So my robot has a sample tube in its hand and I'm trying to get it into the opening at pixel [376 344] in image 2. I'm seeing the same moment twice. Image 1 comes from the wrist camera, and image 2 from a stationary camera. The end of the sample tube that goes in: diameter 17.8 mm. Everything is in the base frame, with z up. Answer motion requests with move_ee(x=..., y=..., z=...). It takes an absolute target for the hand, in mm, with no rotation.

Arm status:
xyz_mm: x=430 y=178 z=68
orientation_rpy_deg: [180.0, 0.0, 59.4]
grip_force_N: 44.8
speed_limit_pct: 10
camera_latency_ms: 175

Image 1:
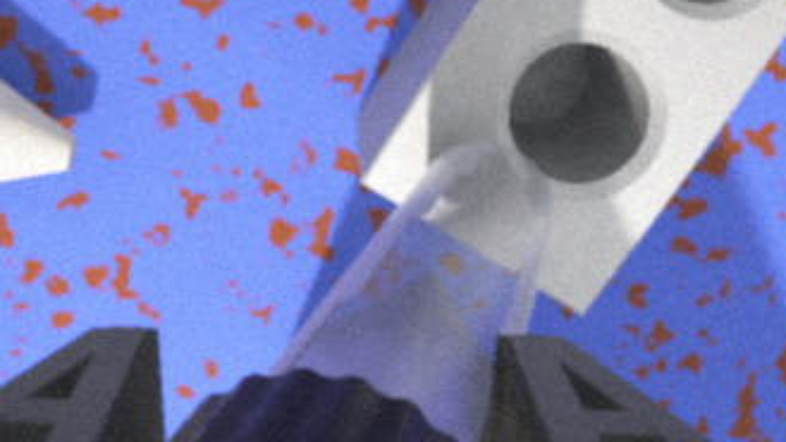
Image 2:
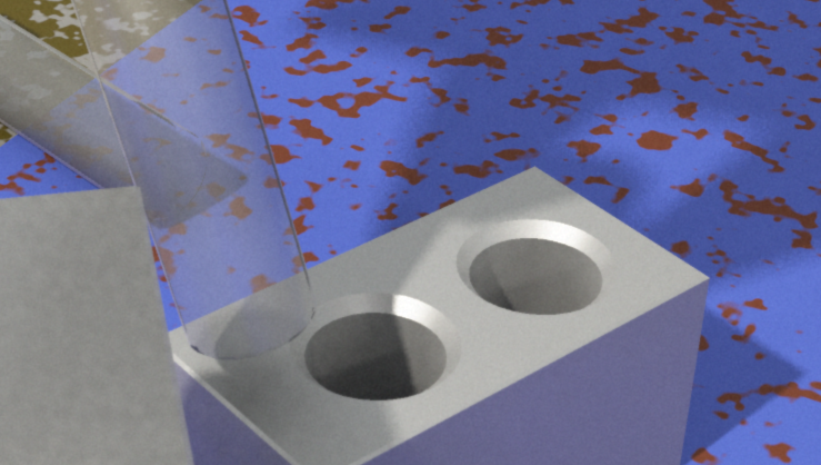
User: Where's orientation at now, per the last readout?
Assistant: [180.0, 0.0, 59.4]

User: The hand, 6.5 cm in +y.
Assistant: move_ee(x=430, y=243, z=68)
